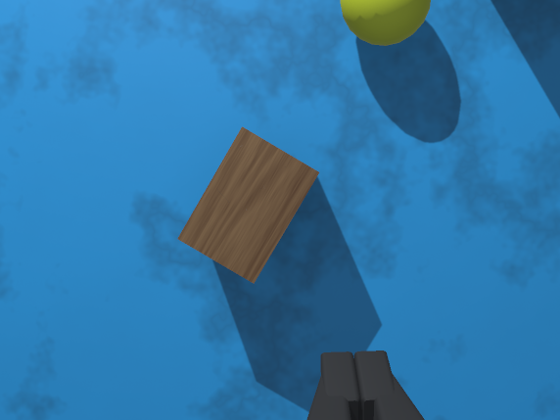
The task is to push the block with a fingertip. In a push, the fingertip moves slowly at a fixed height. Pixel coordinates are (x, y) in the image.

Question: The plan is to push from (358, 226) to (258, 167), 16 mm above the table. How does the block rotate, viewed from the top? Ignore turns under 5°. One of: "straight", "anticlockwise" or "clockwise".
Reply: anticlockwise
